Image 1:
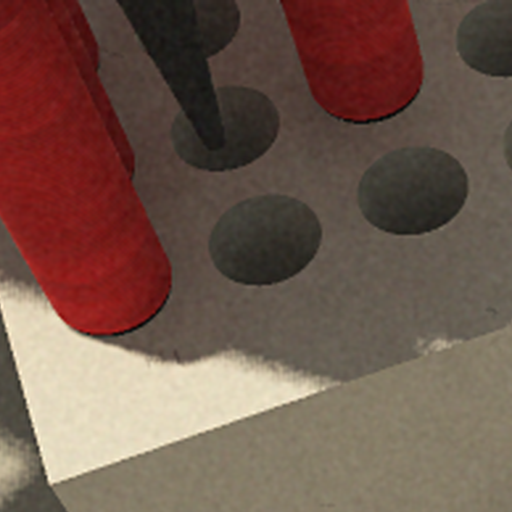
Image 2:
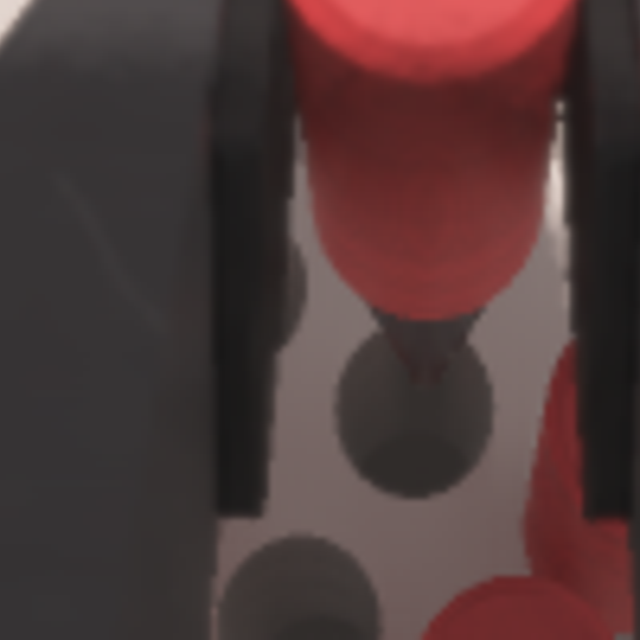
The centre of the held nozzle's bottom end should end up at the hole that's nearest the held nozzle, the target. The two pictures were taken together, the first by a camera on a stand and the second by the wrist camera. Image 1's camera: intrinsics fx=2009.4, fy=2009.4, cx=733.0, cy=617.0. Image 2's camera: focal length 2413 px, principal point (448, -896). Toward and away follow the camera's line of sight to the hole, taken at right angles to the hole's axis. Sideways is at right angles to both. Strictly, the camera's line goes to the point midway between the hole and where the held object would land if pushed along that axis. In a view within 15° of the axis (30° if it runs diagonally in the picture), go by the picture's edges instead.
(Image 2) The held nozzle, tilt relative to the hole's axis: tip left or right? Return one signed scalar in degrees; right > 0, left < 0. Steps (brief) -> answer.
Tip at (425, 369)
50 mm back along its center line: (428, 156)
If it were straight, that would be at (426, 156)
The difference has a component of 2.2 px right
At about 20.22 px/mm, that's 2.2 / 20.22 = 0.1 mm
Its upper end leans asin(0.1 / 50) = 0° that way
Answer: 0
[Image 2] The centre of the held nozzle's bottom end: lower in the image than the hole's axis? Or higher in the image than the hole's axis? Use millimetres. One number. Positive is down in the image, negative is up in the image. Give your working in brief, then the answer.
Tip at (425, 369), hole at (414, 407)
Gap along the axis ≈ 15.3 mm
Pushed straight in, it lands at (425, 414)
Its miss has a component of 7.3 px down in the image
Scale that way ≈ 15.84 px/mm
Offset = 7.3 / 15.84 = 0.5 mm
Answer: 0.5
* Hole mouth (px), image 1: (265, 239)
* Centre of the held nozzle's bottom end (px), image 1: (214, 141)
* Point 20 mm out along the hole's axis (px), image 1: (210, 103)
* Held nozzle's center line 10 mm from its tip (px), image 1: (184, 66)
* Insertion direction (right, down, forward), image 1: [0.04, 0.45, 0.89]
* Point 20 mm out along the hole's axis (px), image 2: (413, 345)
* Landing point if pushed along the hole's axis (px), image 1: (256, 242)
